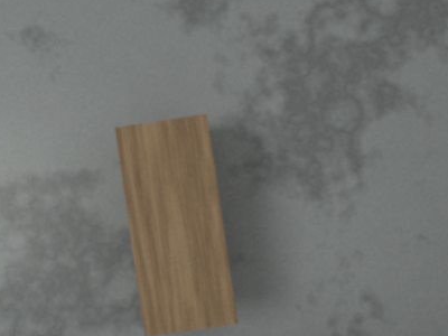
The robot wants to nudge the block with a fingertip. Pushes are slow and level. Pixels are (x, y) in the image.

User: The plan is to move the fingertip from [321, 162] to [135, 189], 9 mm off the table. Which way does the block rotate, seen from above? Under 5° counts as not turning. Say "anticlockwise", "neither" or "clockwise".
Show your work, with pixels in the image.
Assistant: In the image, it goes mostly left.
The center of mass is at [179, 222].
The push's line passes above the center of mass.
Pushing left, above the center of mass, turns it counterclockwise.
Answer: anticlockwise
